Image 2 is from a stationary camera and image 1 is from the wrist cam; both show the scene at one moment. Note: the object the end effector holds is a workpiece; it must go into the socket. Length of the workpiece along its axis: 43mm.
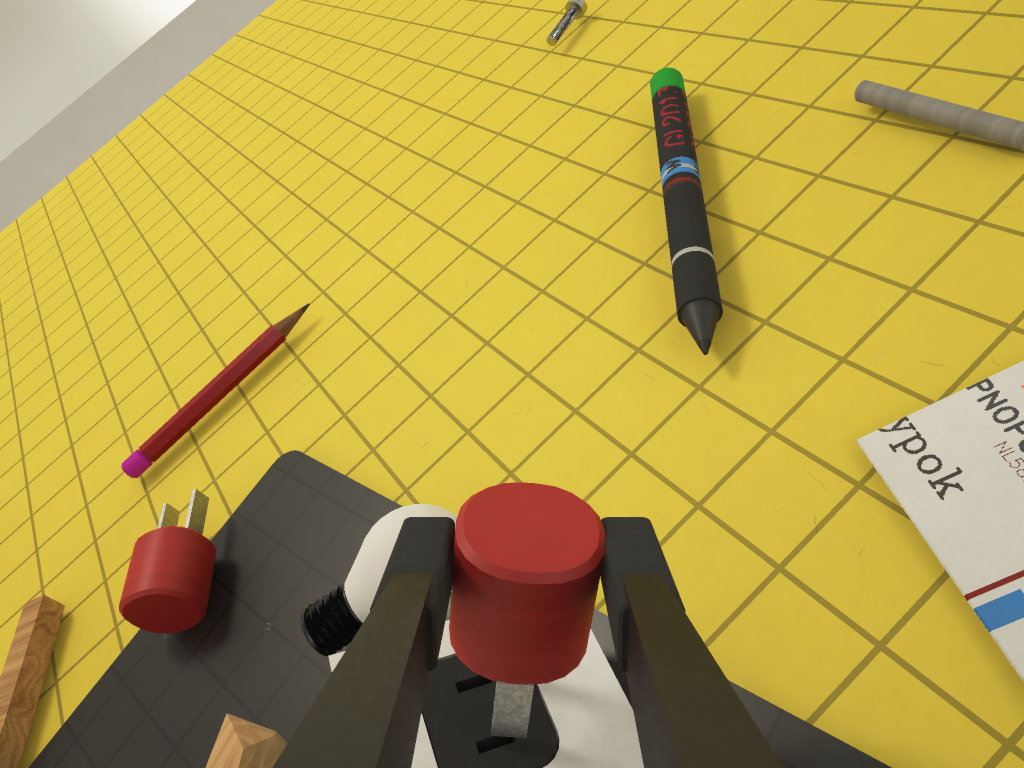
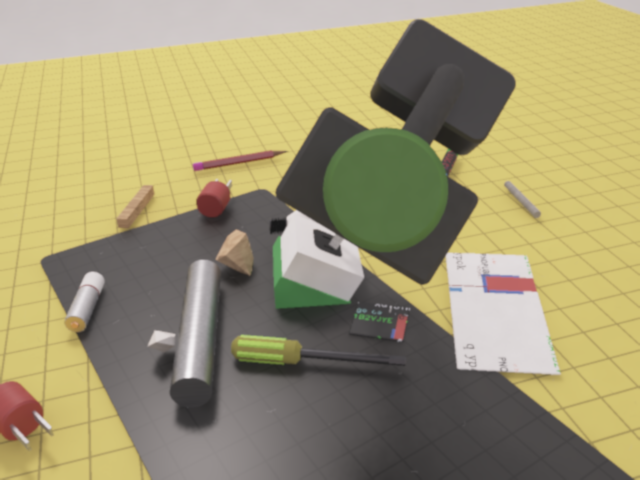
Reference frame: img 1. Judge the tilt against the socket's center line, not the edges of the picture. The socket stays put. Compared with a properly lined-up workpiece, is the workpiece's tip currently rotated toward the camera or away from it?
The tip is rotated 6° toward the camera.

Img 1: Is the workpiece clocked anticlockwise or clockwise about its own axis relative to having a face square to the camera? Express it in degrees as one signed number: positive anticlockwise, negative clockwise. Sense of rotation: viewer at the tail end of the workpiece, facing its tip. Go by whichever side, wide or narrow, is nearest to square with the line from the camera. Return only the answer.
5

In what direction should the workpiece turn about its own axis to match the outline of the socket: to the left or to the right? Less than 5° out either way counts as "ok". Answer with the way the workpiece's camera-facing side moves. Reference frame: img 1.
right

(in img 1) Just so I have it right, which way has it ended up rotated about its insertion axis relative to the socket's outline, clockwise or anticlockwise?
Clockwise

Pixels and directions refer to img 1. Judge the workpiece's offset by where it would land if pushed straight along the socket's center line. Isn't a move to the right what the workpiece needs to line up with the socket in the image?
No

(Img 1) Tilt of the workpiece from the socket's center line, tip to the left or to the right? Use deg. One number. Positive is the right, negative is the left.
-6

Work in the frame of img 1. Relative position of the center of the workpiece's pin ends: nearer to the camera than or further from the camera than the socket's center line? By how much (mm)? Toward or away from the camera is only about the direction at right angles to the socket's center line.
0.4 mm further

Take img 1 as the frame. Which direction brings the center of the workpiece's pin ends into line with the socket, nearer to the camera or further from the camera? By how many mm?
0.4 mm nearer
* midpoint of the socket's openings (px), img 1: (484, 711)
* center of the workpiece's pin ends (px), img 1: (509, 704)
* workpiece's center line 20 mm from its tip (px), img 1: (518, 627)
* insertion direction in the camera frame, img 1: [0.01, 0.80, 0.60]
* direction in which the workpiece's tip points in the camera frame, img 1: [-0.08, 0.85, 0.51]
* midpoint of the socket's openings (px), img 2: (327, 242)
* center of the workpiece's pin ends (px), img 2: (333, 244)
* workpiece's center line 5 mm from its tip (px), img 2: (337, 238)
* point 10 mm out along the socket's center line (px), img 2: (334, 231)
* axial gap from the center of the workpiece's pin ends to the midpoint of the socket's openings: 1.1 mm
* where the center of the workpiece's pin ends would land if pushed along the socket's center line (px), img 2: (333, 245)
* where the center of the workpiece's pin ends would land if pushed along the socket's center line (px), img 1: (509, 707)
